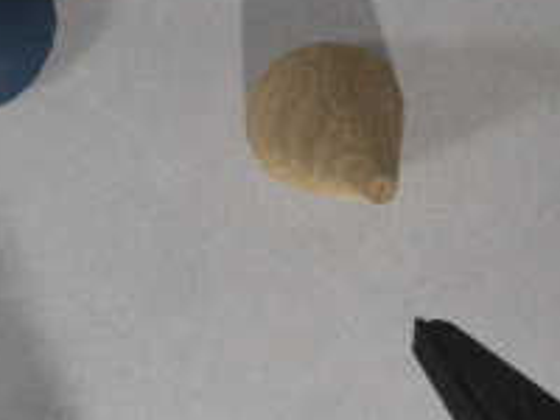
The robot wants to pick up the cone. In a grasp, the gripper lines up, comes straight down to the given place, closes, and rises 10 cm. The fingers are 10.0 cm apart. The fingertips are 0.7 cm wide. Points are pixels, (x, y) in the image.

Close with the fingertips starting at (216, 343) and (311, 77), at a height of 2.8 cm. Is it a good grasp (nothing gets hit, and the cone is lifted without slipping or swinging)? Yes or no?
No
